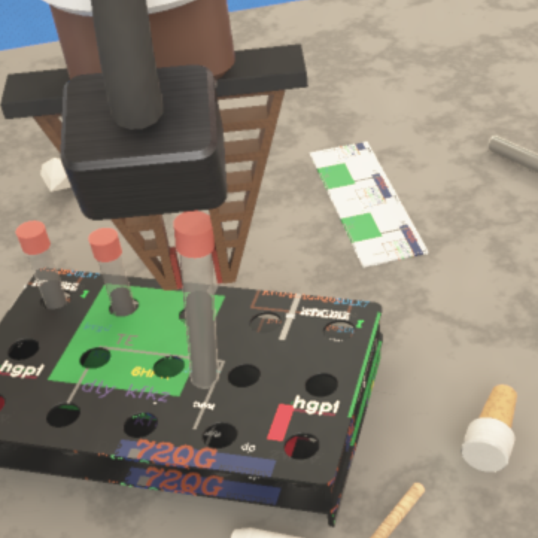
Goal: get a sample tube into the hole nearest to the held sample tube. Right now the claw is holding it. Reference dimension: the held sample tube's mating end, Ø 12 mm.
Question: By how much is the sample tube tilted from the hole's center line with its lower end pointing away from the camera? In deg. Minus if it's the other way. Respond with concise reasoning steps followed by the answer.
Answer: Lower end at [204, 379]
50 mm back along its center line: [198, 292]
If it were straight, that would be at [184, 290]
The difference has a component of 3.8 px toward the camera
At about 1.63 px/mm, that's 3.8 / 1.63 = 2.3 mm
Its top leans asin(2.3 / 50) = 3° that way, so its lower end points away from the camera
Answer: 3

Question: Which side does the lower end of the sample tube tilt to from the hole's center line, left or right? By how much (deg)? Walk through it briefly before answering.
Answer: Lower end at [204, 379]
50 mm back along its center line: [198, 292]
If it were straight, that would be at [184, 290]
The difference has a component of 13.5 px right
At about 2.59 px/mm, that's 13.5 / 2.59 = 5.2 mm
Its top leans asin(5.2 / 50) = 6° that way, so its lower end points left
Answer: left, 6°

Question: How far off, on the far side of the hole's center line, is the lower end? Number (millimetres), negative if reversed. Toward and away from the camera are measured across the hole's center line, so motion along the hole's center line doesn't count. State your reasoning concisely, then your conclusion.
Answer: Lower end at [204, 379], hole at [219, 434]
Gap along the axis ≈ 43.6 mm
Pushed straight in, it lands at [220, 445]
Its miss has a component of 10.2 px toward the camera
Scale that way ≈ 1.61 px/mm
Offset = 10.2 / 1.61 = 6.3 mm
Answer: -6.3

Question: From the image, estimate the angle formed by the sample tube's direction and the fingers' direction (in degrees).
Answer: 7°

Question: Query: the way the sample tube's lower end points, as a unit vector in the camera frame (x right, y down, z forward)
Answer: [-0.07, 0.68, 0.73]

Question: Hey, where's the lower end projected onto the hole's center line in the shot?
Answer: [204, 369]
